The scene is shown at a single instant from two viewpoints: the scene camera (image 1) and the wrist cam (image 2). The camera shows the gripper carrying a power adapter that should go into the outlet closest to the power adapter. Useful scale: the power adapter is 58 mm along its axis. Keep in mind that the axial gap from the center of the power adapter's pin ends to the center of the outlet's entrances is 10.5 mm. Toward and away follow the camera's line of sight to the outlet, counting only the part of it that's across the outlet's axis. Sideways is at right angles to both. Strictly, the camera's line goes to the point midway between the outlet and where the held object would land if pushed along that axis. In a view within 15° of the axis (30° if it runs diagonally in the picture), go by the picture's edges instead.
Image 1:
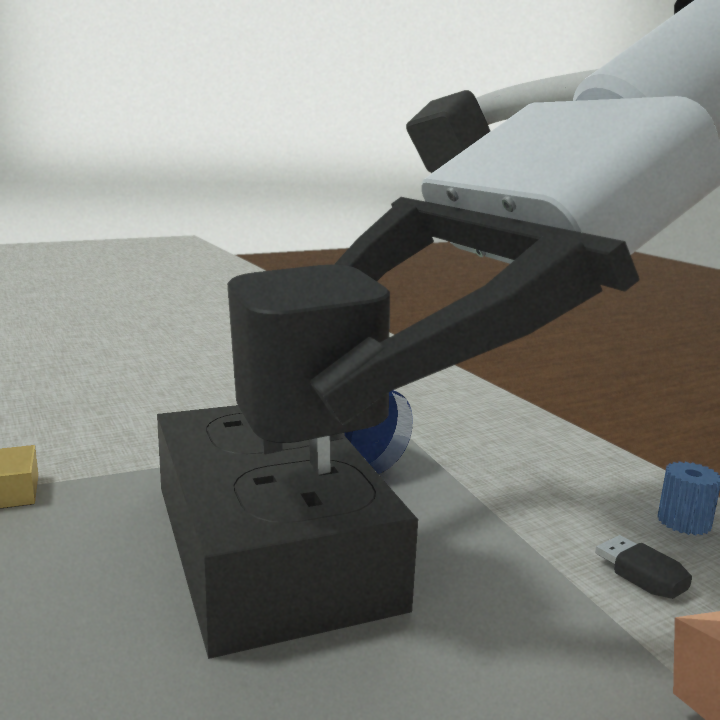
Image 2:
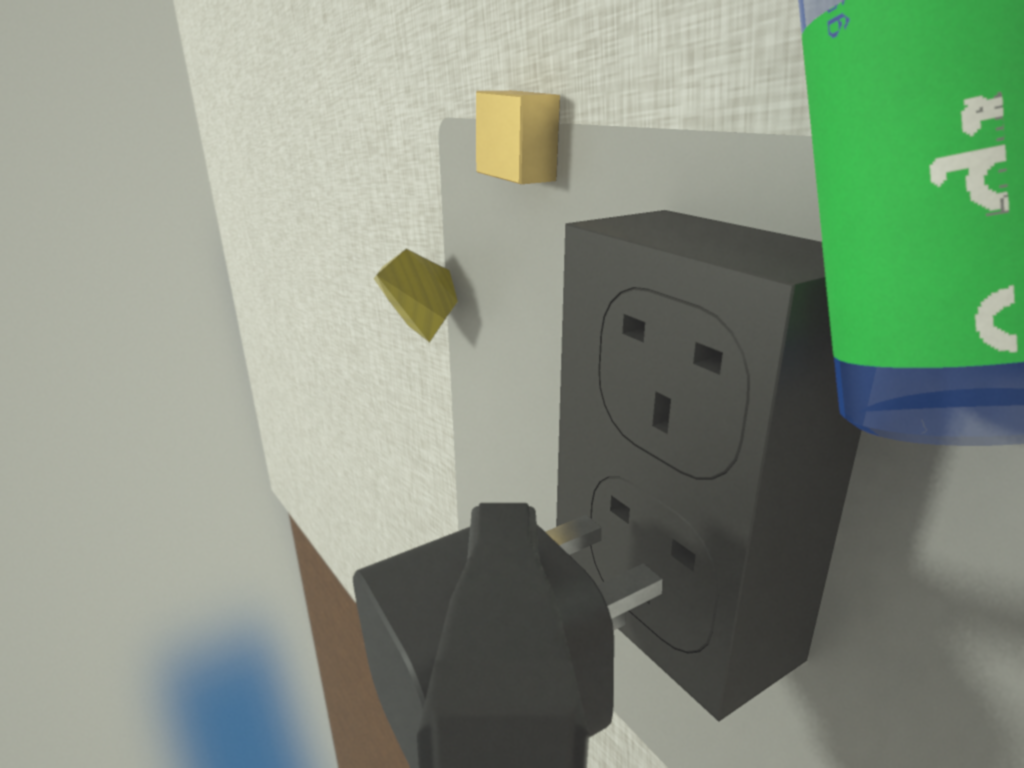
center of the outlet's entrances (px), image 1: [304, 488]
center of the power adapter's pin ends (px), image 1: [312, 457]
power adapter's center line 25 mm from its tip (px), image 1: [310, 388]
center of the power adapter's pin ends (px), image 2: [622, 582]
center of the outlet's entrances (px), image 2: [646, 562]
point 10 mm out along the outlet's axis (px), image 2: [616, 576]
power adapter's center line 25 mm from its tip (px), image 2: [533, 624]
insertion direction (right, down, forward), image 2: [0.84, -0.23, 0.50]
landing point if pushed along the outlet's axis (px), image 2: [654, 566]
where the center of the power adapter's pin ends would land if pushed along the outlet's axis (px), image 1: [312, 486]
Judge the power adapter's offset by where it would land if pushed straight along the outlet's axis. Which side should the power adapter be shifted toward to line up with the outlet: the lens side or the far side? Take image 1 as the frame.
the lens side
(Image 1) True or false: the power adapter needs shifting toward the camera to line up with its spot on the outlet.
True
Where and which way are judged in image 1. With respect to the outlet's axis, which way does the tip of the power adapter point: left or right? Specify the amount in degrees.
2° right
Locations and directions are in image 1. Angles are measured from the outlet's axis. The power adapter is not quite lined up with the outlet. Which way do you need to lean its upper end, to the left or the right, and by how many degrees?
To the right, 2°
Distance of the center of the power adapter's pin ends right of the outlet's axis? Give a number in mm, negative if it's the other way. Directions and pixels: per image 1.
2.5
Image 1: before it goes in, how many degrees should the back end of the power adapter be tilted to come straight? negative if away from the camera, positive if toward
-4°
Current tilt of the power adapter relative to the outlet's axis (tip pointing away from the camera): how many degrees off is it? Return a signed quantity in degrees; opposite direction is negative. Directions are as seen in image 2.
-5
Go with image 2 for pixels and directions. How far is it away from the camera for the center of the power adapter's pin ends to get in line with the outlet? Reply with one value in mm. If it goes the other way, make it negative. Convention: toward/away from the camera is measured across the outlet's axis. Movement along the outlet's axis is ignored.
2.1
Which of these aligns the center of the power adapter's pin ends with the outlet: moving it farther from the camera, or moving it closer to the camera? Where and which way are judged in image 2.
farther
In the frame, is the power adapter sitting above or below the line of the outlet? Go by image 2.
Below
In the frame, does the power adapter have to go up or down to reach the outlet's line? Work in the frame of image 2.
It has to go up in the frame.
